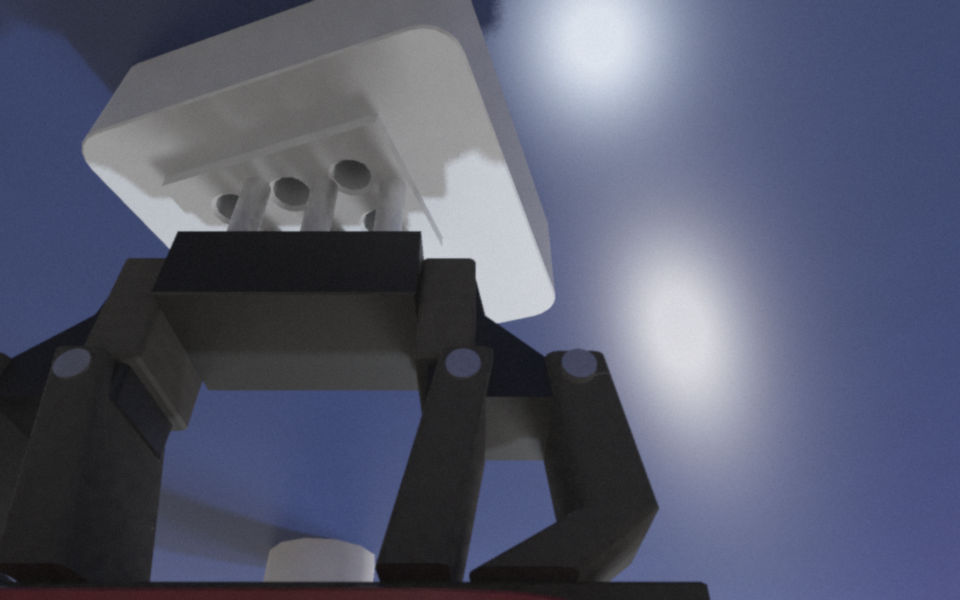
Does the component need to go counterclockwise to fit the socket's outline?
Yes
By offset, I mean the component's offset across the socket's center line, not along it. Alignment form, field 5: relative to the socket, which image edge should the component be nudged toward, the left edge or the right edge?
Left edge
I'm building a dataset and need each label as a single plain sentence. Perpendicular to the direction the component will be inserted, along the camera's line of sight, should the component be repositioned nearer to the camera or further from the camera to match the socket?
It should be repositioned further from the camera.
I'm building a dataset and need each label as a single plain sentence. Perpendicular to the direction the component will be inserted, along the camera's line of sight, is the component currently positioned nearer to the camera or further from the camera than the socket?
It is positioned nearer to the camera.
